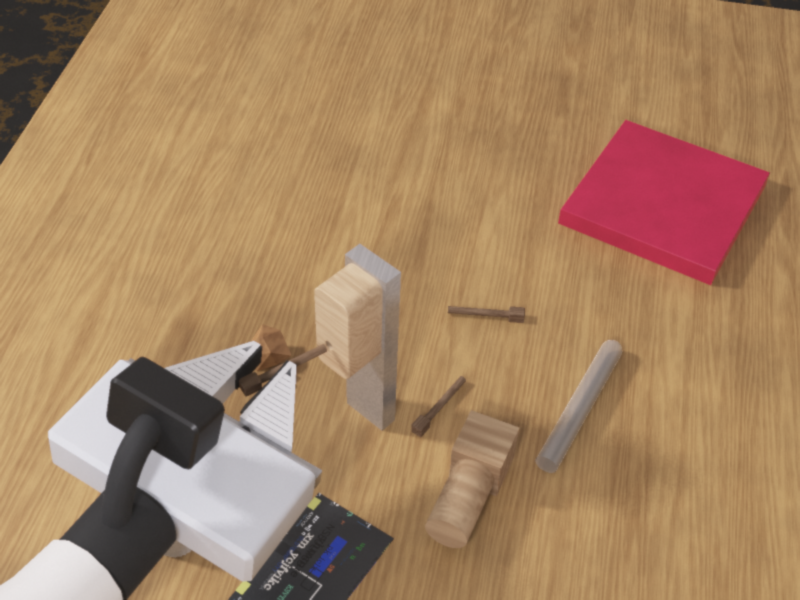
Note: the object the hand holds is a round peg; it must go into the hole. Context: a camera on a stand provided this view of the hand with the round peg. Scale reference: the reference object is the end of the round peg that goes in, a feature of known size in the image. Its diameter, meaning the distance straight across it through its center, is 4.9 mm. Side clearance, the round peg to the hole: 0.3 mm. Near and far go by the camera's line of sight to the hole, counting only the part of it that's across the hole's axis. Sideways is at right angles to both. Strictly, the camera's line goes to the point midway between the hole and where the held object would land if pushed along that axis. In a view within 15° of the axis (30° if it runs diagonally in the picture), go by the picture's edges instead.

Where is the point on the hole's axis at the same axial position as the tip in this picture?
[325, 348]
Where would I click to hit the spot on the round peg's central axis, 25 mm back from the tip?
[285, 367]
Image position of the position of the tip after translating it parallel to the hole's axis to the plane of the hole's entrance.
[329, 344]
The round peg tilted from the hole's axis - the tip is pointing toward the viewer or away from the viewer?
toward
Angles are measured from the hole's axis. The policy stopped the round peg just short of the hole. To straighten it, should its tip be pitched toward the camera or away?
Its tip should be pitched away from the camera.
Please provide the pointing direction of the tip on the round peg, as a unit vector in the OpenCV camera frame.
[0.84, -0.41, 0.36]
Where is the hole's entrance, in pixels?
[329, 345]
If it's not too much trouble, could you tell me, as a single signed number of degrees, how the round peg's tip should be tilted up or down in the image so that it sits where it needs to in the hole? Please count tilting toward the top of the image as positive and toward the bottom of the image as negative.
+11°
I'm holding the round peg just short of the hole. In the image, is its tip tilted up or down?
Down
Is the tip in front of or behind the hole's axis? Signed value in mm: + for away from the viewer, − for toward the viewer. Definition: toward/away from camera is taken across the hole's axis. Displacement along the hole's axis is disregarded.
0
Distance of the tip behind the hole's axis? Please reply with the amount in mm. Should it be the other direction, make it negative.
0
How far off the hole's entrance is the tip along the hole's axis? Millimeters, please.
3 mm
